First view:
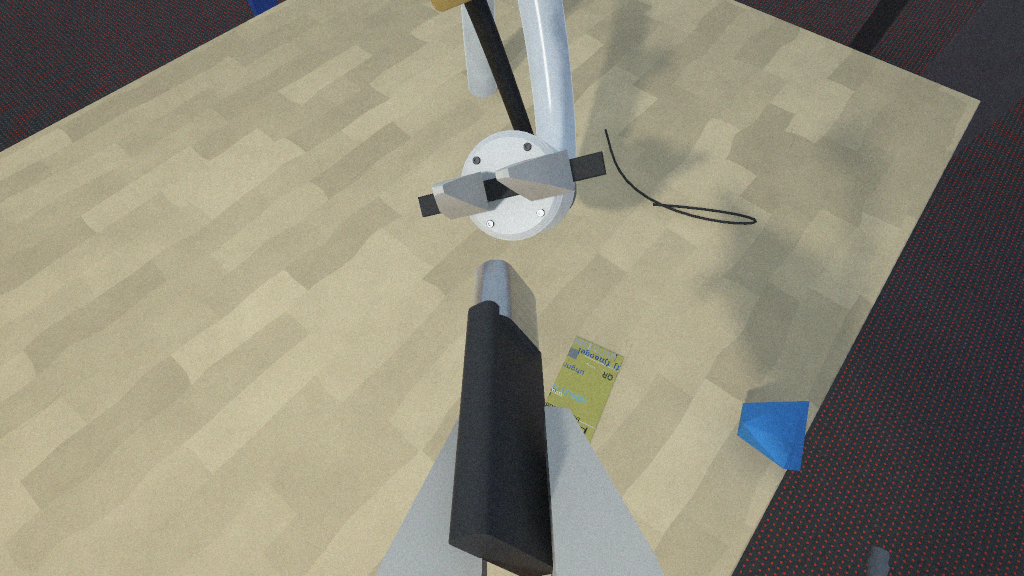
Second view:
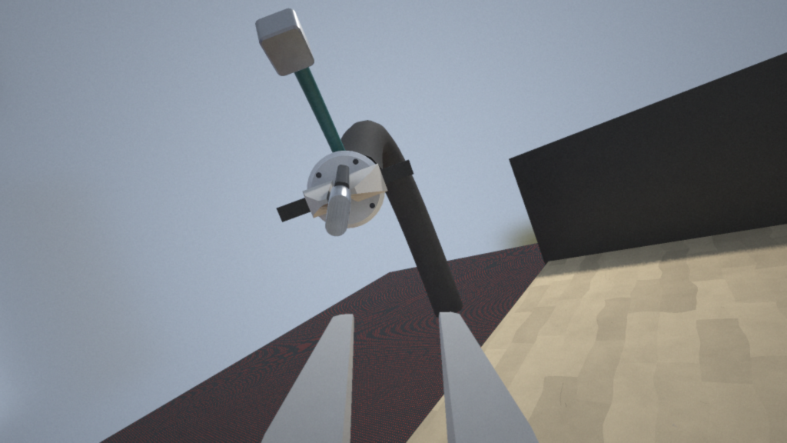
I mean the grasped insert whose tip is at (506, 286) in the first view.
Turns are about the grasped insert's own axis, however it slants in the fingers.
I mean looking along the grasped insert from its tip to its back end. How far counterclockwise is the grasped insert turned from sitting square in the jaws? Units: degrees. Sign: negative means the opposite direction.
-31
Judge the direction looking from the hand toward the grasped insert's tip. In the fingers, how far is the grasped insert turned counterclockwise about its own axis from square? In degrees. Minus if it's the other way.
31
